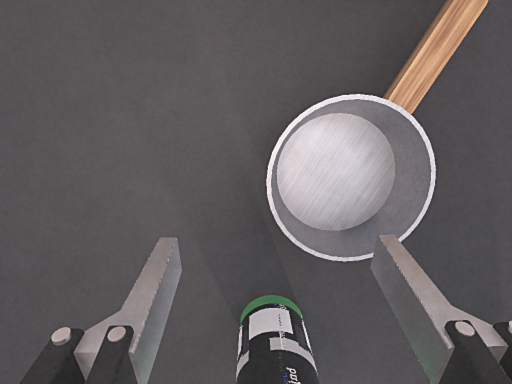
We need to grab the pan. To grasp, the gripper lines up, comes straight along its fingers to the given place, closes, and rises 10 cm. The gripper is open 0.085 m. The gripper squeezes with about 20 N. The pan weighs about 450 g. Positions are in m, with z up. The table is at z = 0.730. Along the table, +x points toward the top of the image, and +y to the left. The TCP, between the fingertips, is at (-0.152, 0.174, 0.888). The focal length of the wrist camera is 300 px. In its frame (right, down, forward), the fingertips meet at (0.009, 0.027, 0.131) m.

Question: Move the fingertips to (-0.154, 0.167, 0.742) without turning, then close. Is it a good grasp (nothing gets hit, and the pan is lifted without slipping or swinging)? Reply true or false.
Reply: false
